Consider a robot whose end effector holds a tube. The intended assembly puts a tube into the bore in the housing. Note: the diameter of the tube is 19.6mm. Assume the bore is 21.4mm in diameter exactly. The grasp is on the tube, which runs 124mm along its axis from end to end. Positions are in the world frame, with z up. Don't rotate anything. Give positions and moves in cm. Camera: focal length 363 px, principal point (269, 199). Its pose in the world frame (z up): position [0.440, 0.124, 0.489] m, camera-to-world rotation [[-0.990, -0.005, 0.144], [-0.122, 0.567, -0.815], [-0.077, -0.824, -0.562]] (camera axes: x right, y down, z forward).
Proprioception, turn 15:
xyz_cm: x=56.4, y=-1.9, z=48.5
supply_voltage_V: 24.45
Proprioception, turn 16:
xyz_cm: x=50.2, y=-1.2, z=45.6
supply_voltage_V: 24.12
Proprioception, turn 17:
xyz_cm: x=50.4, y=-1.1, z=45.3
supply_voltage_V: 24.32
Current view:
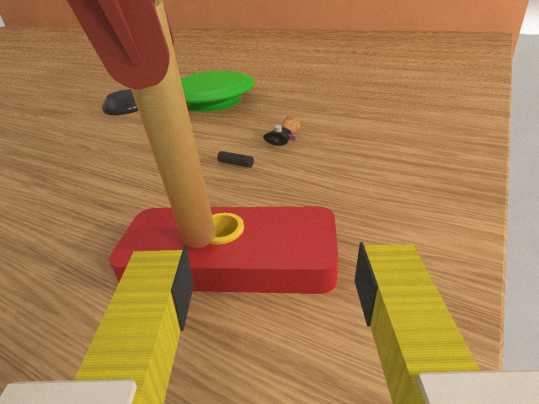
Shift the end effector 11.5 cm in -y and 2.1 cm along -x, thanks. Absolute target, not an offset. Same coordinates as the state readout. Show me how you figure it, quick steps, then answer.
Now at x=50.4, y=-1.1, z=45.3
Move by x=-2.1, y=-11.5, z=0.0
x: 50.4 - 2.1 = 48.3
y: -1.1 - 11.5 = -12.6
z: 45.3 + 0.0 = 45.3
So: x=48.3, y=-12.6, z=45.3
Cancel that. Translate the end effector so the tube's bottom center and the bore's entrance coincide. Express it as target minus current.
x=-1.0, y=-1.1, z=-0.2
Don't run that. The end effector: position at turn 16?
x=50.2, y=-1.2, z=45.6
